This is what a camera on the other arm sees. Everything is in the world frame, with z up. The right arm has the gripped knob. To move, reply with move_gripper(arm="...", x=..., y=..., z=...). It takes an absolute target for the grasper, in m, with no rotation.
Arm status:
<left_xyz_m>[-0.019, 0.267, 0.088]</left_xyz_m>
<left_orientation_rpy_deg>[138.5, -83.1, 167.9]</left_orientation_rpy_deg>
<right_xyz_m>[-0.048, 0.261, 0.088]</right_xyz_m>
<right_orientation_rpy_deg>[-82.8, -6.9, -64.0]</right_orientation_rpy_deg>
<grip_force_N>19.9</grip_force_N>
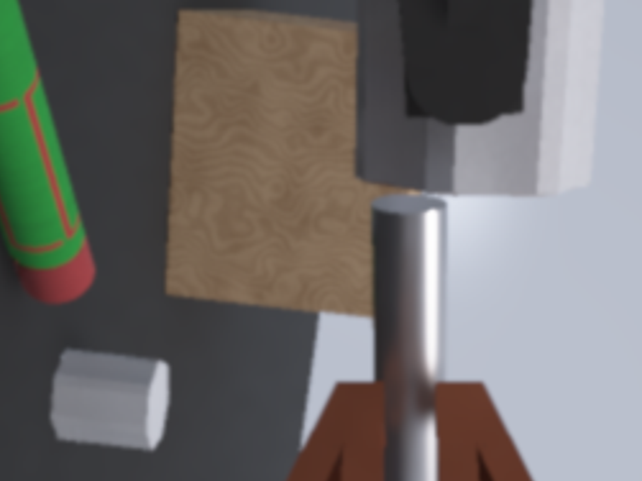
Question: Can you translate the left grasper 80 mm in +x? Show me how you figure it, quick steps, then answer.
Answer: Now at [-0.019, 0.267, 0.088]
Move by [0.080, 0.000, 0.000]
x: -0.019 + 0.080 = 0.061
y: 0.267 + 0.000 = 0.267
z: 0.088 + 0.000 = 0.088
Final answer: move_gripper(arm="left", x=0.061, y=0.267, z=0.088)
